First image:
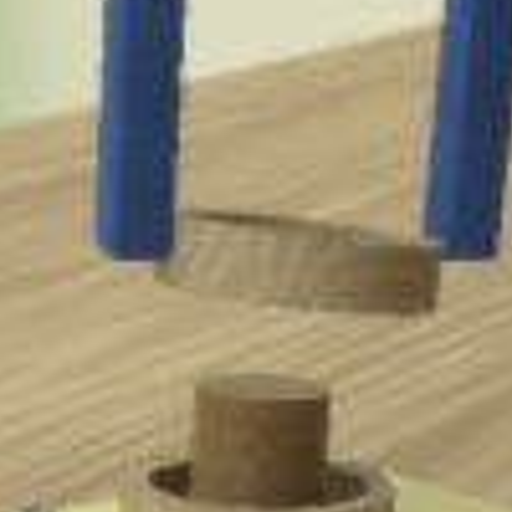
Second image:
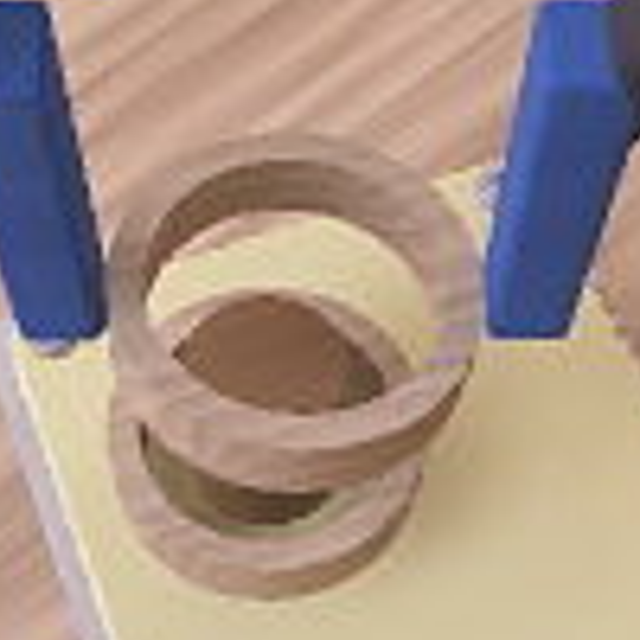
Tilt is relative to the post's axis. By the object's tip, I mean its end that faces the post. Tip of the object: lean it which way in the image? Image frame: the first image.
Right

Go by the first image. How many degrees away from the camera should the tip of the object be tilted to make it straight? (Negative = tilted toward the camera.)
3°

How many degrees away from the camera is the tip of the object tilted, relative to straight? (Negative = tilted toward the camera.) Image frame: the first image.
-3°

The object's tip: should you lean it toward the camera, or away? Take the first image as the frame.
away

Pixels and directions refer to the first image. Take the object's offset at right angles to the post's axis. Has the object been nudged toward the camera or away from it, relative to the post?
Toward it

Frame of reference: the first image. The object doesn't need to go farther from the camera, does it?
Yes, it does.

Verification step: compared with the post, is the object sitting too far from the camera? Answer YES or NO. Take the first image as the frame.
NO

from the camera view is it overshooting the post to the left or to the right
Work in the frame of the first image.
to the right

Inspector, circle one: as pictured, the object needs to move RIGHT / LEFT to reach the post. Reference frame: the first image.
Left

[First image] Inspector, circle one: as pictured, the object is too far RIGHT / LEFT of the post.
Right
